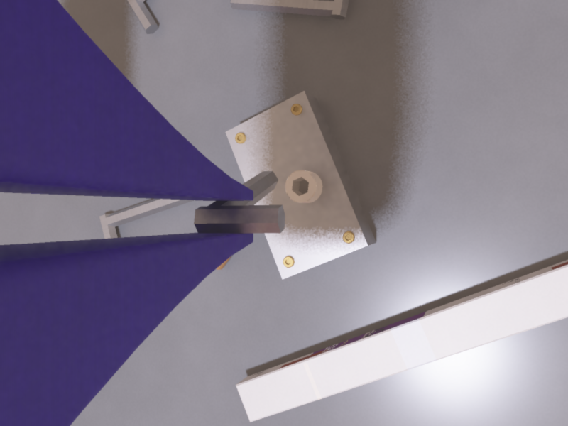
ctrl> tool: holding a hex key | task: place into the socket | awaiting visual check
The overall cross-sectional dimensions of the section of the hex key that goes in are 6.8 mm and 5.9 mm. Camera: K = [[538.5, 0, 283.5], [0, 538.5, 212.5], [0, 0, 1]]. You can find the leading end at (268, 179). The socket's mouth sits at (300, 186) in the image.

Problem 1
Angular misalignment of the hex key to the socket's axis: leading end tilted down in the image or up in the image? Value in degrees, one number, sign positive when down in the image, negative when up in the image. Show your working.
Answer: Leading end at (268, 179)
50 mm back along its center line: (210, 221)
If it were straight, that would be at (188, 170)
The difference has a component of 47.8 px down in the image
At about 4.24 px/mm, that's 47.8 / 4.24 = 11.3 mm
Its back end leans asin(11.3 / 50) = 13° that way, so its leading end points up in the image
Answer: -13
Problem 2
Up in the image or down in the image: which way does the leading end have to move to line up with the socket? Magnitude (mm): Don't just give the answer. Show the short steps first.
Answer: Leading end at (268, 179), socket at (300, 186)
Gap along the axis ≈ 30.5 mm
Pushed straight in, it lands at (299, 183)
Its miss has a component of 3.0 px up in the image
Scale that way ≈ 2.67 px/mm
Offset = 3.0 / 2.67 = 1.1 mm
Answer: down, 1.1 mm
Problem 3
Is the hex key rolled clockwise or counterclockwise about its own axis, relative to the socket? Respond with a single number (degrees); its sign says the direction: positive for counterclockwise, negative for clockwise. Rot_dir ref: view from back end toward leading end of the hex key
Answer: -23
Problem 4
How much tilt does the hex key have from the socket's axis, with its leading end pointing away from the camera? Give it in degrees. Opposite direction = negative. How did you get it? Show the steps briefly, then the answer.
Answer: Leading end at (268, 179)
50 mm back along its center line: (210, 221)
If it were straight, that would be at (188, 170)
The difference has a component of 23.1 px toward the camera
At about 3.74 px/mm, that's 23.1 / 3.74 = 6.2 mm
Its back end leans asin(6.2 / 50) = 7° that way, so its leading end points away from the camera
Answer: 7
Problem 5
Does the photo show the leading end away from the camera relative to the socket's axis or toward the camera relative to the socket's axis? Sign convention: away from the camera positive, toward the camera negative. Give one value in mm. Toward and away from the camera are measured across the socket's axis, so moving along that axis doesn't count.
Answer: 0.4
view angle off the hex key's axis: 20 deg
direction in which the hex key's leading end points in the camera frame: [0.25, -0.25, 0.94]
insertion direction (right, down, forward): [0.35, -0.01, 0.94]
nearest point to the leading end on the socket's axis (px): (269, 183)
